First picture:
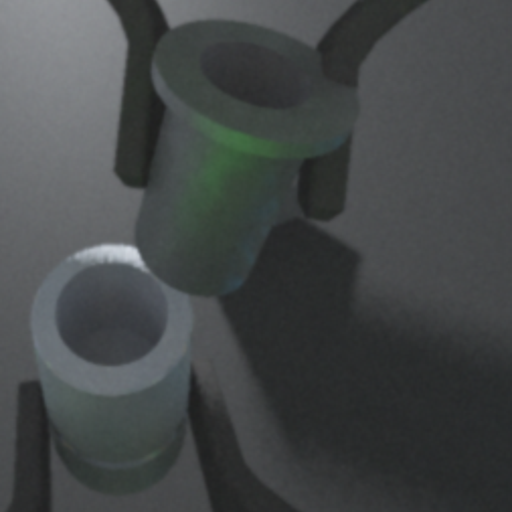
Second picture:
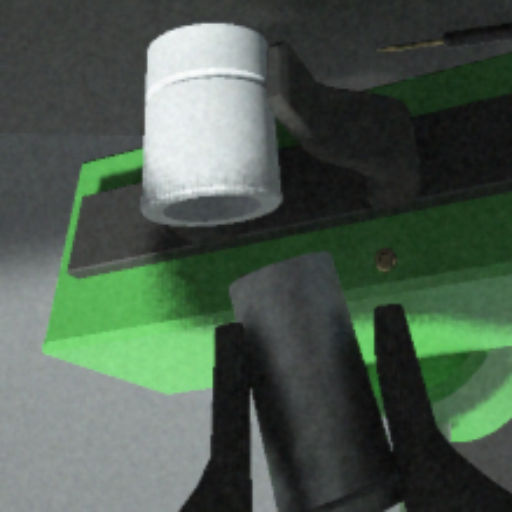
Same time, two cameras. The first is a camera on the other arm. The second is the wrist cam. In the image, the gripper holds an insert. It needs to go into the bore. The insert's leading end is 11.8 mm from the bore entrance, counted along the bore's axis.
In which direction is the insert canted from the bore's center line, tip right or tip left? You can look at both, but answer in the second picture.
Left
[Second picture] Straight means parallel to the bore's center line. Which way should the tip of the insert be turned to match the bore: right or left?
Right
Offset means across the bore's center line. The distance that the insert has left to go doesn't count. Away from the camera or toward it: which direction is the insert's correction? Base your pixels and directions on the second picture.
Away from the camera.
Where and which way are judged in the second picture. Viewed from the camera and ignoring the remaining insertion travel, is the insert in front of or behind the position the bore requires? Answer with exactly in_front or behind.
in_front
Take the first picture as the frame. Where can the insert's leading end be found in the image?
(192, 241)
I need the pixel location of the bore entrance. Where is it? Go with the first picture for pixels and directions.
(111, 309)
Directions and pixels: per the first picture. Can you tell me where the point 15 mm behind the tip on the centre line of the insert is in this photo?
(220, 166)
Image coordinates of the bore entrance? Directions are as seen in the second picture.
(212, 209)
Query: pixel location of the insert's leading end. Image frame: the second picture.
(280, 271)
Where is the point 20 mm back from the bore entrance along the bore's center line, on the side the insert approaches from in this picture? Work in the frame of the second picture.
(216, 344)
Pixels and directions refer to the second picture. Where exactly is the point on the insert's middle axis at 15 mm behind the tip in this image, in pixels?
(310, 383)
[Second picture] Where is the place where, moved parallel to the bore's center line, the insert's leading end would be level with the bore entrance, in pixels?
(274, 194)
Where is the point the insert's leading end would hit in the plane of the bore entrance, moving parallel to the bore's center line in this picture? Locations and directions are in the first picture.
(189, 294)
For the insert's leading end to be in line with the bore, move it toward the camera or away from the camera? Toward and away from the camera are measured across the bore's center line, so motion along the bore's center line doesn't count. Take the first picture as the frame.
Toward
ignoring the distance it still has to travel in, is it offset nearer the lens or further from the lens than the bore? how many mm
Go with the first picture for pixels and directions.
further from the lens, 2.9 mm
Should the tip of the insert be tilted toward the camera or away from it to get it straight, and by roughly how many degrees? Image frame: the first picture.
Toward the camera, 2°
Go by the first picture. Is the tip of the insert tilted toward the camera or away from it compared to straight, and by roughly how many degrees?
Away from the camera, 2°
